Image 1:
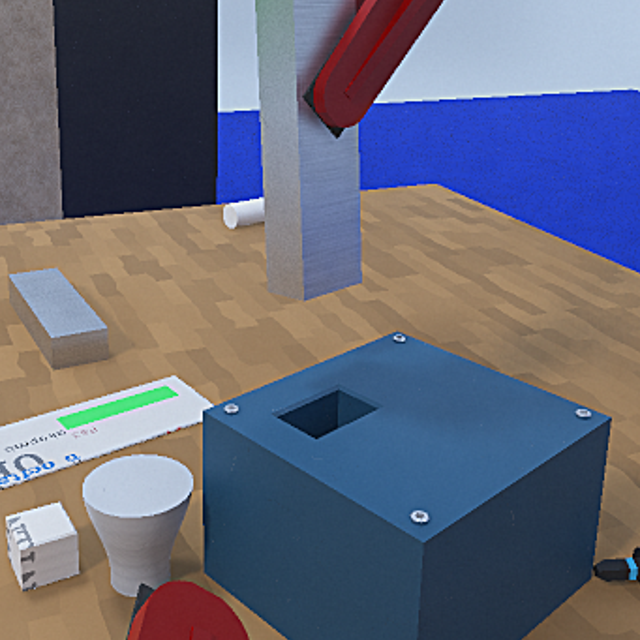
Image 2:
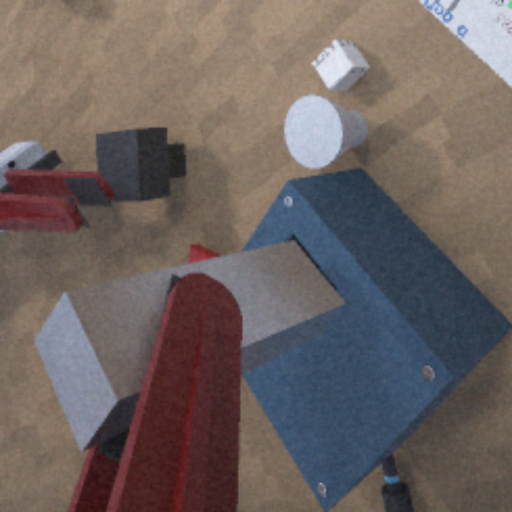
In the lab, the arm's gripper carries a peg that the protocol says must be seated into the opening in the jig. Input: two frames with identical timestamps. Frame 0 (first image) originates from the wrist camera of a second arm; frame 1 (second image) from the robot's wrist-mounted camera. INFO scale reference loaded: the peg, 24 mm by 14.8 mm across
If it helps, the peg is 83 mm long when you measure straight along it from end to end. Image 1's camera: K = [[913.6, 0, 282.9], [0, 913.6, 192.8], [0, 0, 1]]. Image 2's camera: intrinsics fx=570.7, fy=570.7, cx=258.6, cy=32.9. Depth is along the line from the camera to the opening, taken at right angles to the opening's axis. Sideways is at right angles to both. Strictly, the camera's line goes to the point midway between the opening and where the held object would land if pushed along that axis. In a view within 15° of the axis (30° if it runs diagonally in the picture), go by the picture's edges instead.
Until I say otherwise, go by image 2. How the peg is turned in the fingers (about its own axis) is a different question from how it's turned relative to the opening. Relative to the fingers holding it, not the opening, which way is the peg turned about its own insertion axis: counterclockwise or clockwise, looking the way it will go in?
Counterclockwise
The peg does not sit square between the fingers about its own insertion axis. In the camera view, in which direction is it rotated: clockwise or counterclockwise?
Counterclockwise
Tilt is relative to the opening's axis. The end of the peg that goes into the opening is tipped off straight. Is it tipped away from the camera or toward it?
away
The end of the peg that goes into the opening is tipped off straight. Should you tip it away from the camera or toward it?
toward
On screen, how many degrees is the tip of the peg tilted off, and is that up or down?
2°, down
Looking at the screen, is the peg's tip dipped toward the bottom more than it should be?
Yes
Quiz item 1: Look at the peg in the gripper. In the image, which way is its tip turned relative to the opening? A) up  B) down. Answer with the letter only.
B
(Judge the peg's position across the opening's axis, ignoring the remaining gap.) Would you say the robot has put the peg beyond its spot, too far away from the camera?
No
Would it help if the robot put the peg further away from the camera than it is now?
Yes
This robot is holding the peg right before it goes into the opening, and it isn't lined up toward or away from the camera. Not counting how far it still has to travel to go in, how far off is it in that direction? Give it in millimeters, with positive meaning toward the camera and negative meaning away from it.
+23 mm
